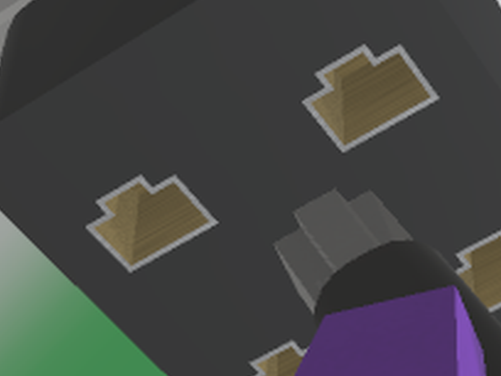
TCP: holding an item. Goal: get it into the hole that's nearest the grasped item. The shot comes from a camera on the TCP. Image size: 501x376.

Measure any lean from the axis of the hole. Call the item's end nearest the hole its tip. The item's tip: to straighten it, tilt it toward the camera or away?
Toward, by 7.9°.

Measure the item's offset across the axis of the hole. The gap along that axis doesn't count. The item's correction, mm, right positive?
4.8 mm

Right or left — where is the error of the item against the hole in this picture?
Left

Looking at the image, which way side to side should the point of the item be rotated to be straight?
Right

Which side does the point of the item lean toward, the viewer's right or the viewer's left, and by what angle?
The viewer's left, 19.1°

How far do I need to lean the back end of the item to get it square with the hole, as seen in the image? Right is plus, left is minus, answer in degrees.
-19.1°

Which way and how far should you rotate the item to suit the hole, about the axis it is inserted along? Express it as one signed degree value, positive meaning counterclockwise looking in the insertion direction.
+13.0°

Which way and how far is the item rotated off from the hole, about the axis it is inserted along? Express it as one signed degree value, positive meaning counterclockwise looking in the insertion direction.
-13.0°

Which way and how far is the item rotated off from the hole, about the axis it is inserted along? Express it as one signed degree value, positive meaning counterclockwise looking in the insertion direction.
-13.0°

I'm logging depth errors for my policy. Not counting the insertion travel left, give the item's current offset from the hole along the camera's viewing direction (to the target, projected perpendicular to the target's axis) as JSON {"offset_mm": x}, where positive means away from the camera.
{"offset_mm": 1.8}

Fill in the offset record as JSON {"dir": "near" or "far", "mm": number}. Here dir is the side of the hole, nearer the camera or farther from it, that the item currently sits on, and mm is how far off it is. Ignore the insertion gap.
{"dir": "far", "mm": 1.8}

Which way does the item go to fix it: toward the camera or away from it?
Toward the camera, 1.8 mm.
